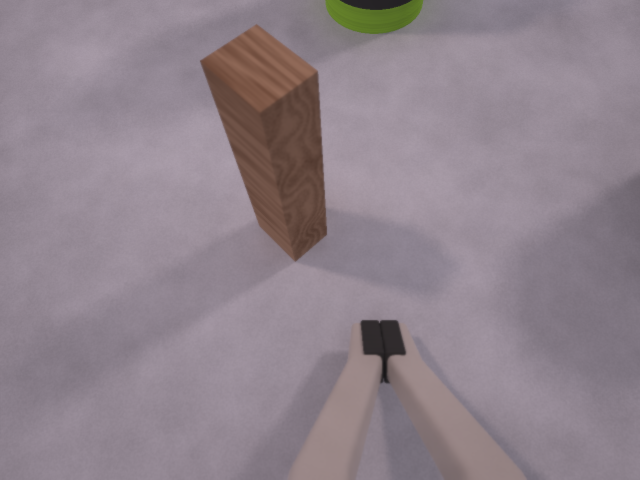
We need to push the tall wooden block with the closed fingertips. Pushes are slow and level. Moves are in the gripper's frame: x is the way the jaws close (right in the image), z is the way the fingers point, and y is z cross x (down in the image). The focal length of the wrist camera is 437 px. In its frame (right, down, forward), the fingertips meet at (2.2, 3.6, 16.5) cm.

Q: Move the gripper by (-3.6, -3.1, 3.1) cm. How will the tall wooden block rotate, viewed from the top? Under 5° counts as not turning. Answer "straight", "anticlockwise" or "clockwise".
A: clockwise

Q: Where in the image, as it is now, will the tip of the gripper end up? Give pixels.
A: (289, 231)
